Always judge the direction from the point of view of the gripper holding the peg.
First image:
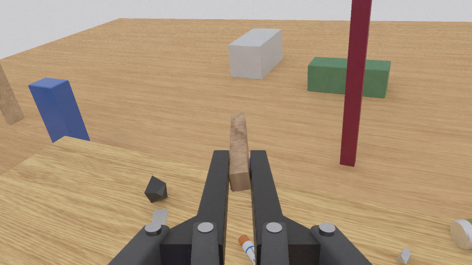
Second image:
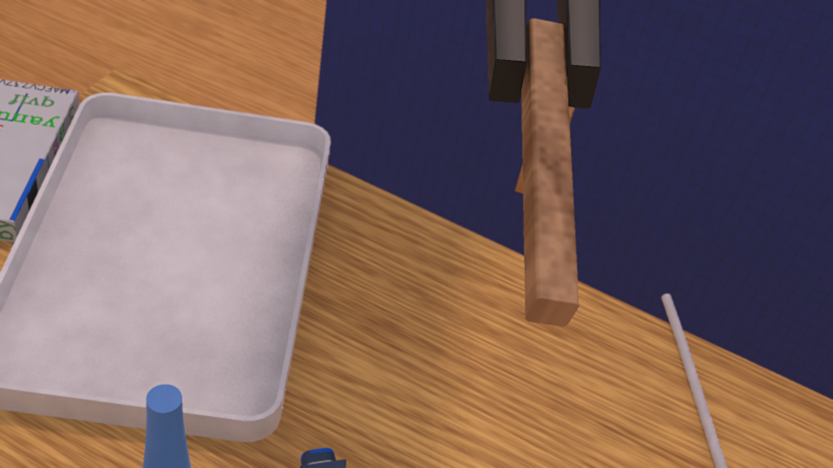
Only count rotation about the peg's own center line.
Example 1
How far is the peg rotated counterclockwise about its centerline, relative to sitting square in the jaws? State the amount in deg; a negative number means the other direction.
9.1
